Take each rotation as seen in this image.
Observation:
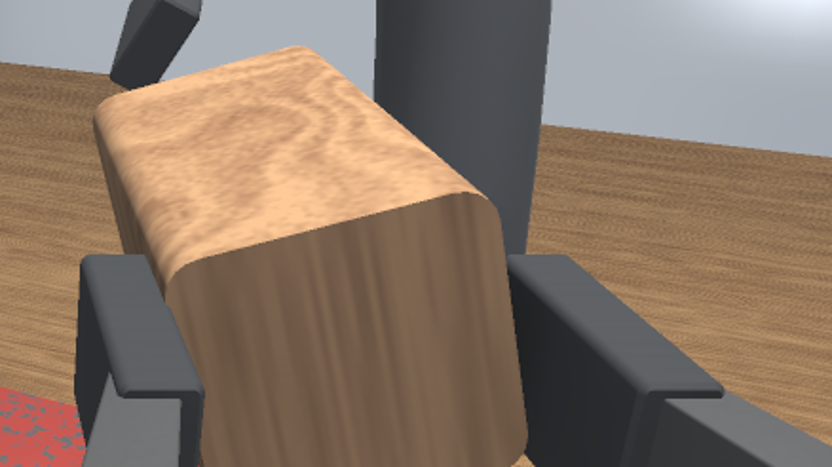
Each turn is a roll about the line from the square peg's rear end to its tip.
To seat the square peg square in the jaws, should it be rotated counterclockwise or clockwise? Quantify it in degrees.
16° clockwise
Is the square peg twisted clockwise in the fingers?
No
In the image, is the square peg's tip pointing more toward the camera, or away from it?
Away
